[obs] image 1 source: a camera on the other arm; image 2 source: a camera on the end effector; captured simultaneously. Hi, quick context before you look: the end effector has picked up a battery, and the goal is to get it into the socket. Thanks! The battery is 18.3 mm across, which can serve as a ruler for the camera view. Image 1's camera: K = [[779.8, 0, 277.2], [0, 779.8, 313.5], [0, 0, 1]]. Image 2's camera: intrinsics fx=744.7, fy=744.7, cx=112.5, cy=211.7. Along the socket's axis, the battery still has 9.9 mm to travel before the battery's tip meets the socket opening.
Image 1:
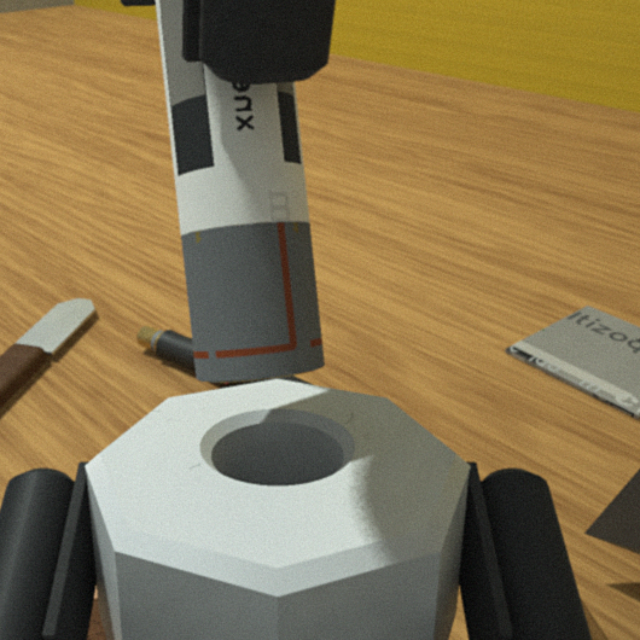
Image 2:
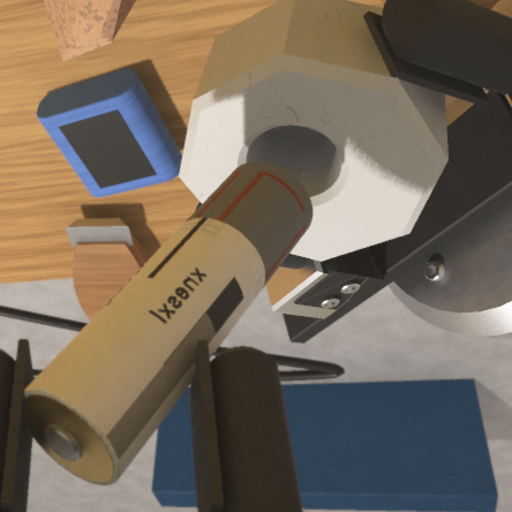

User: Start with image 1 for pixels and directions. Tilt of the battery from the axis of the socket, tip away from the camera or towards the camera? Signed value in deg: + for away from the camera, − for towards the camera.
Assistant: -18.6

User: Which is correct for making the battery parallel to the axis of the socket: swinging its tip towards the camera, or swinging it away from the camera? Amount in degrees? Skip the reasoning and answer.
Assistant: Away, 18.6°

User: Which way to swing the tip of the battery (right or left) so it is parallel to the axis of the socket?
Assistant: Left

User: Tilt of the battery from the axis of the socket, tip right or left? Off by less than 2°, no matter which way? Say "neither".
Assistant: Right

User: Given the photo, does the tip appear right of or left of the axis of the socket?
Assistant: Left

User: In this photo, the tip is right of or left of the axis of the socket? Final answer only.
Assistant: Left

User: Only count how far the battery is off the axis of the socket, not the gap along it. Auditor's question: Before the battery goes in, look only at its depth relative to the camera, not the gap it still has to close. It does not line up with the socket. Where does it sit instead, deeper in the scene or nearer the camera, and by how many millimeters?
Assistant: Deeper in the scene, 2 mm

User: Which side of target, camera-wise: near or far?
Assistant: Far.

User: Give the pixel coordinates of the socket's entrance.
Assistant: (277, 443)

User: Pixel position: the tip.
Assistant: (261, 373)

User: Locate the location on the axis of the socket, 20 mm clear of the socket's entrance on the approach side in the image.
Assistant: (277, 312)

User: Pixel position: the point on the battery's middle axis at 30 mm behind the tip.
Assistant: (238, 163)

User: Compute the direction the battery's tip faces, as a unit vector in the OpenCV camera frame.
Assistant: [0.11, 0.99, 0.02]

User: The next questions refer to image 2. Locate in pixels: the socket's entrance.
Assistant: (292, 168)

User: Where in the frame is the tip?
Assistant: (269, 200)

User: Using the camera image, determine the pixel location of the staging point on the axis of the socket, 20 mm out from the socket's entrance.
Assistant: (280, 235)

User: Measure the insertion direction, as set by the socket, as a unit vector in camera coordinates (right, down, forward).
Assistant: [0.27, -0.67, 0.69]

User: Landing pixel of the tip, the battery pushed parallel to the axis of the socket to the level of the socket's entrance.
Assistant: (275, 169)

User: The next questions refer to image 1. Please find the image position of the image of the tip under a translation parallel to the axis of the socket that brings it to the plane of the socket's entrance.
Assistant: (261, 435)
